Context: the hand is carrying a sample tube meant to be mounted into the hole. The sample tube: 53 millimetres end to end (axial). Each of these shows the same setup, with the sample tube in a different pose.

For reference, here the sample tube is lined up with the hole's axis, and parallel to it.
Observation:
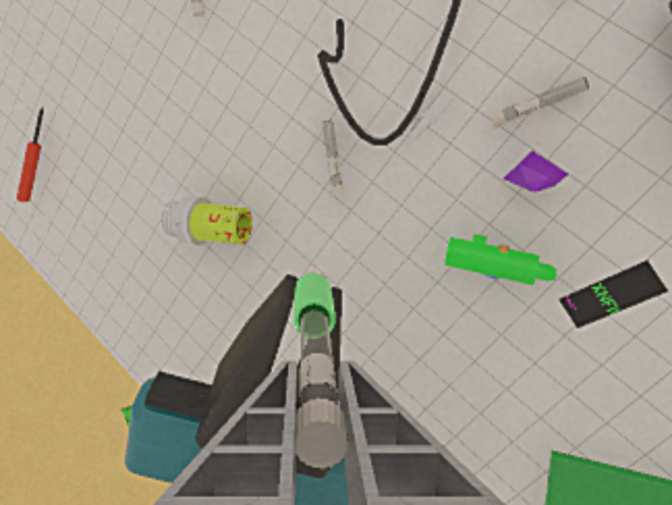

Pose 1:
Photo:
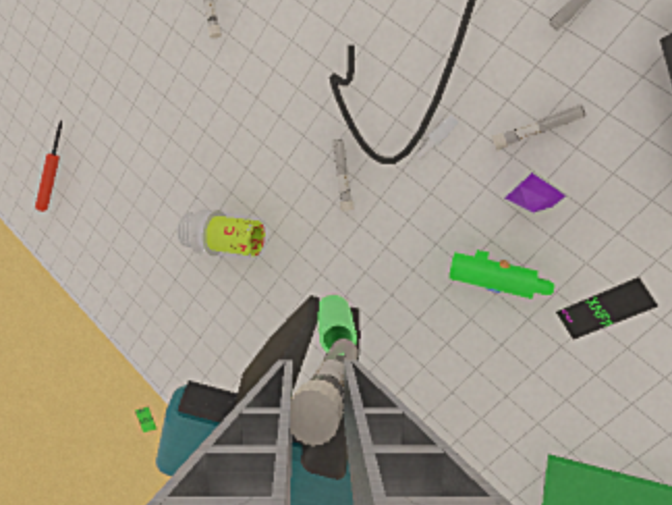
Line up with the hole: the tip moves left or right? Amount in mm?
Left, 1.4 mm

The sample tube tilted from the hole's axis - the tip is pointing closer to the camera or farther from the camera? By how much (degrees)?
Farther, 17°

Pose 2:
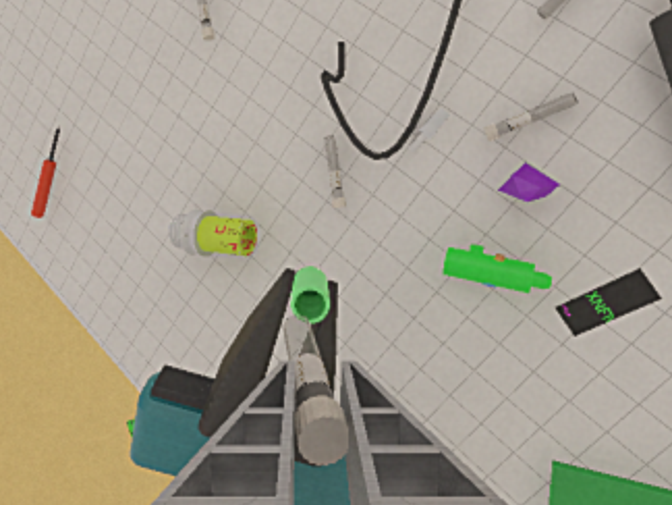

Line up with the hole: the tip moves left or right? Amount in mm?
Right, 4.0 mm

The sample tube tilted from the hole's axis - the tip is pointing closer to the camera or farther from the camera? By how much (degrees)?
Closer, 1°

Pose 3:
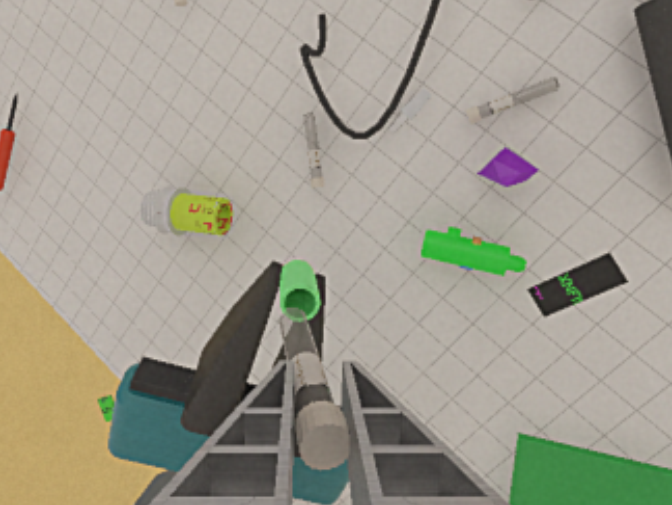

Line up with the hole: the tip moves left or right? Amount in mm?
Right, 2.7 mm

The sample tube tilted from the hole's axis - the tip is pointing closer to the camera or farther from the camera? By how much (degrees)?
Closer, 2°

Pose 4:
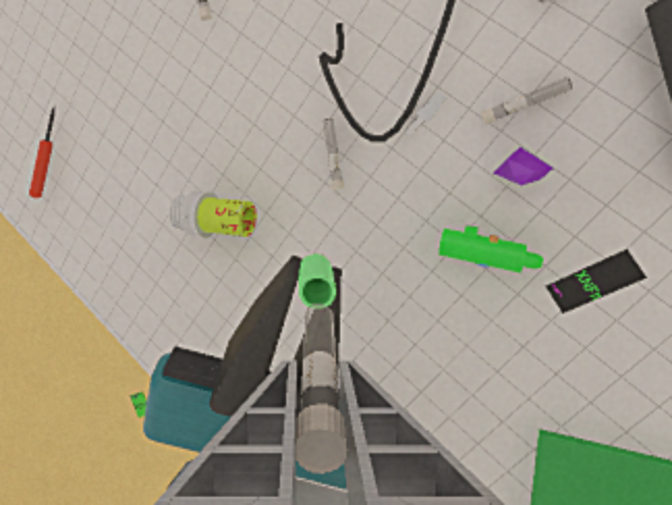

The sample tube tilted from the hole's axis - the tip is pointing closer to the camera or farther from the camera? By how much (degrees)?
Closer, 4°

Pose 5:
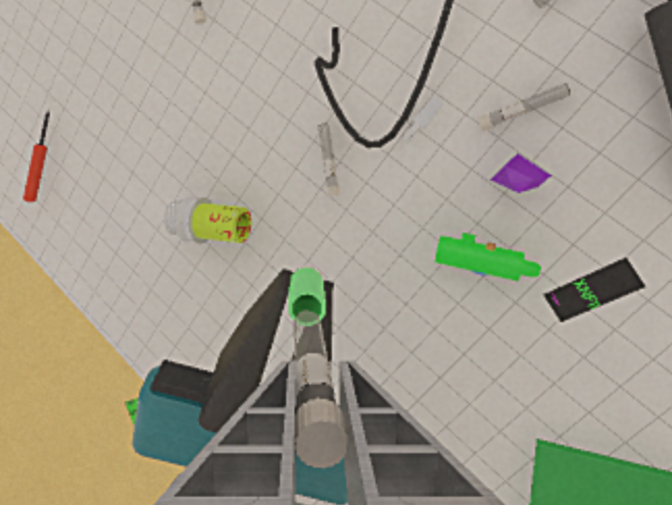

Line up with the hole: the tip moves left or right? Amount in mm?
Right, 0.1 mm

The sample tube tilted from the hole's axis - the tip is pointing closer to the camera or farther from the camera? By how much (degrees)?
0°

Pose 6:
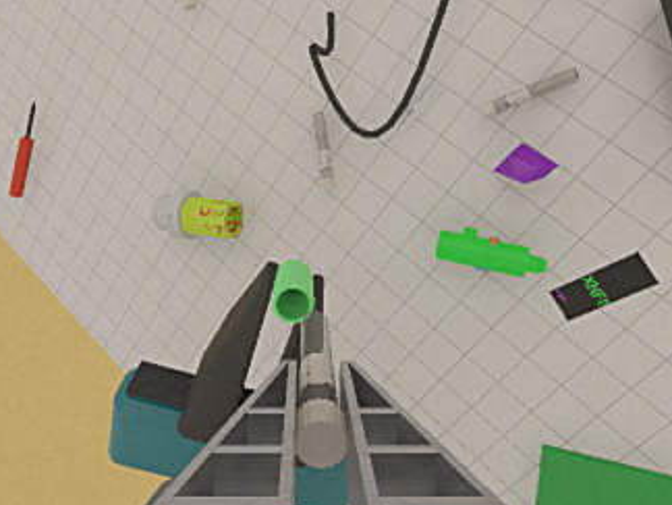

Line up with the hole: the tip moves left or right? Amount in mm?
Left, 6.6 mm

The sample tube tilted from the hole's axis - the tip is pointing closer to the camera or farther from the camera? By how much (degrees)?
0°

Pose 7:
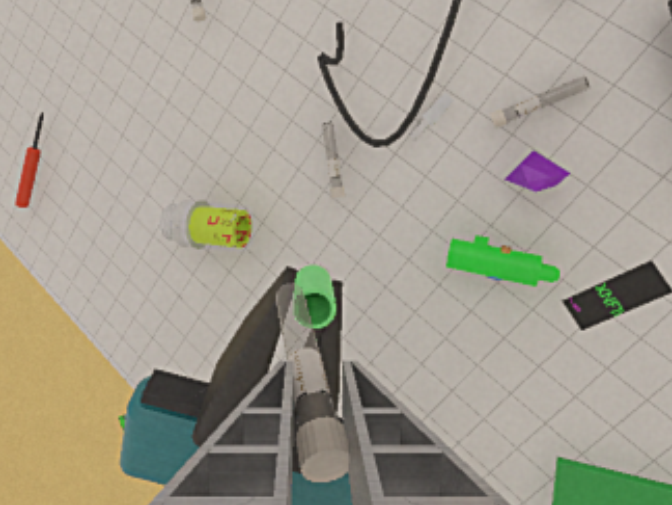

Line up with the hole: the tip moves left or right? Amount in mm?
Right, 7.4 mm

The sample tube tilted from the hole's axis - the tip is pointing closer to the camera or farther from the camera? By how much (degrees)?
Closer, 19°
